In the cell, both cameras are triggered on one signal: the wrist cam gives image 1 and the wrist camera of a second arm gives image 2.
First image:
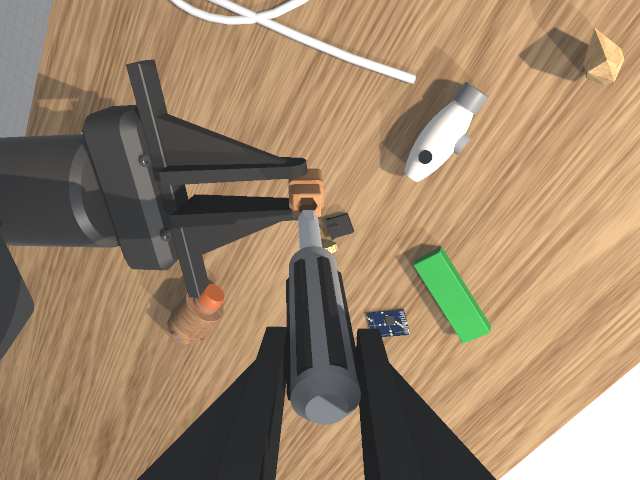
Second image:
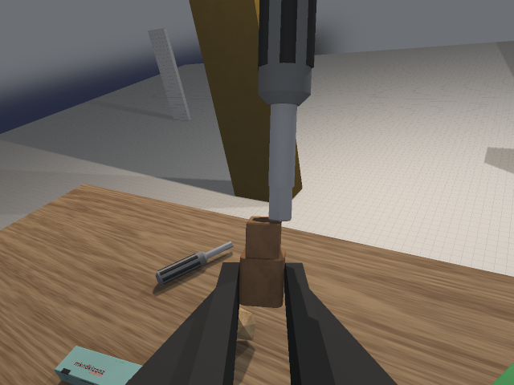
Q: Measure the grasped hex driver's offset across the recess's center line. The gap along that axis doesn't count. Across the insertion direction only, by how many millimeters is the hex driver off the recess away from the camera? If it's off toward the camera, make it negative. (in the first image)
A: +5 mm
